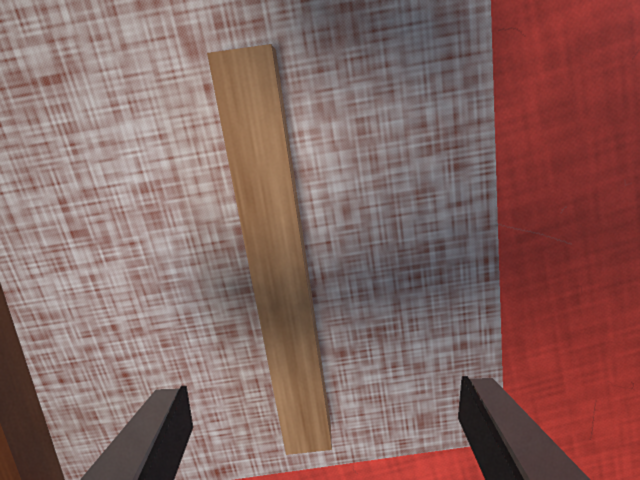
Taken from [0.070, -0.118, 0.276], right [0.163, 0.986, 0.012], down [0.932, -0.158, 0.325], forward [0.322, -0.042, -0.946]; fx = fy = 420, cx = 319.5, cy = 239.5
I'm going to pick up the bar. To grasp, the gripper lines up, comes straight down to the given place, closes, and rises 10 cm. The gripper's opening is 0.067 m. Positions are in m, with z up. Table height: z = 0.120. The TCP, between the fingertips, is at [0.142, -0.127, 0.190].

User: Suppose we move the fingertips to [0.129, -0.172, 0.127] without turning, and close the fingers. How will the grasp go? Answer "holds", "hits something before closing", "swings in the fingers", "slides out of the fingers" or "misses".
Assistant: hits something before closing

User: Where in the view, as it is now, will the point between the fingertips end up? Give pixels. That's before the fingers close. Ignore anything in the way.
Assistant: [202, 280]

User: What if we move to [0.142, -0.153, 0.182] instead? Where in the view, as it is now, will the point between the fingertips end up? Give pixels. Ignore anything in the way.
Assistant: [231, 394]

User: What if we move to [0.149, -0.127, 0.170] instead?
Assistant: [327, 375]

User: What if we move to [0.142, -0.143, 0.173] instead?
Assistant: [269, 369]

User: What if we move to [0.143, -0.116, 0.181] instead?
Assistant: [366, 375]
